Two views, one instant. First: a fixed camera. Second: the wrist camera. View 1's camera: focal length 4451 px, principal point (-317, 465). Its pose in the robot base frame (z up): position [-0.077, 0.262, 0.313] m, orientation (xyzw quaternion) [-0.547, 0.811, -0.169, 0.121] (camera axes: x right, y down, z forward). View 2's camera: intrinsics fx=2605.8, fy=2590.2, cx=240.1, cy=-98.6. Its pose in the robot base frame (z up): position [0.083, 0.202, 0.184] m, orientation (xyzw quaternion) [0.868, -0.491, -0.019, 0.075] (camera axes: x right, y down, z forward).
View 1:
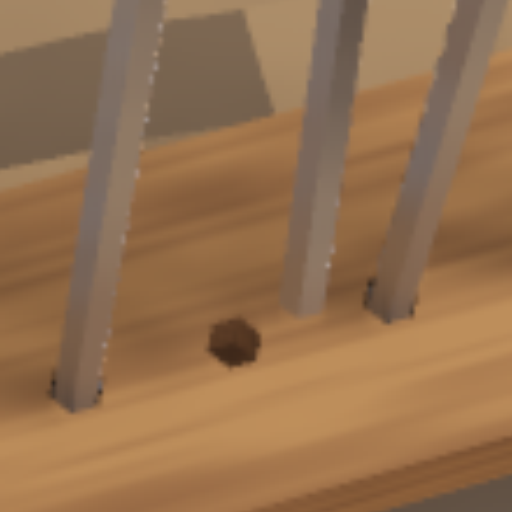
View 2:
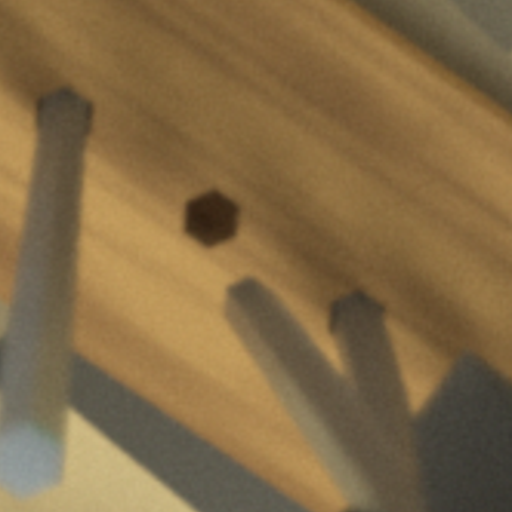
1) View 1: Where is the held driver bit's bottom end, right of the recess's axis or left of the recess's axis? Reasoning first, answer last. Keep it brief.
Leading end at (301, 300), recess at (234, 342)
Gap along the axis ≈ 8.1 mm
Pushed straight in, it lands at (289, 347)
Its miss has a component of 54.4 px right
Scale that way ≈ 13.31 px/mm
Offset = 54.4 / 13.31 = 4.1 mm
=> right

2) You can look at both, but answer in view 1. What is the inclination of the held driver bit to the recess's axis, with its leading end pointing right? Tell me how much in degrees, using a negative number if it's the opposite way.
+4

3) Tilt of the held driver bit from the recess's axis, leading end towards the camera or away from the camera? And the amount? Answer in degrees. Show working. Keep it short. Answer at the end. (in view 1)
Leading end at (301, 300)
30 mm back along its center line: (336, 51)
If it were straight, that would be at (353, 104)
The difference has a component of 50.1 px away from the camera
At about 12.94 px/mm, that's 50.1 / 12.94 = 3.9 mm
Its tail end leans asin(3.9 / 30) = 7° that way, so its leading end points towards the camera
=> towards, 7 degrees

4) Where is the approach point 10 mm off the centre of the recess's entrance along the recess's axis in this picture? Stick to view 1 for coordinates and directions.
(248, 283)

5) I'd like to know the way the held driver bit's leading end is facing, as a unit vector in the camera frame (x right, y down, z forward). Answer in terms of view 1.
[0.04, 0.53, 0.85]

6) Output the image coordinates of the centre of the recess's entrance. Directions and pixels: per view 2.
(211, 219)

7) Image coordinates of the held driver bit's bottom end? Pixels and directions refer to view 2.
(247, 302)

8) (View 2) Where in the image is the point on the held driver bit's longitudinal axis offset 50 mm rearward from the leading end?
(394, 503)

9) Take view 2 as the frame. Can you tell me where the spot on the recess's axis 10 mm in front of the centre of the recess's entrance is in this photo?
(216, 259)

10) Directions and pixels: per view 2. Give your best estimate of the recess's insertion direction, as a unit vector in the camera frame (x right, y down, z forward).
[-0.04, -0.15, 0.99]

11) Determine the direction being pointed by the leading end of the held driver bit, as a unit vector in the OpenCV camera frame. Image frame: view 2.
[-0.14, -0.04, 0.99]

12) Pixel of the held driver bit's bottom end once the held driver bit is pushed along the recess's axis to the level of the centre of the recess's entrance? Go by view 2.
(242, 267)

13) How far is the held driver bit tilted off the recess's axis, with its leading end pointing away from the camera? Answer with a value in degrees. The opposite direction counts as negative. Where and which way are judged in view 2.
+5

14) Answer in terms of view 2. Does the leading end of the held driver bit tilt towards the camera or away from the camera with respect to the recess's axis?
away
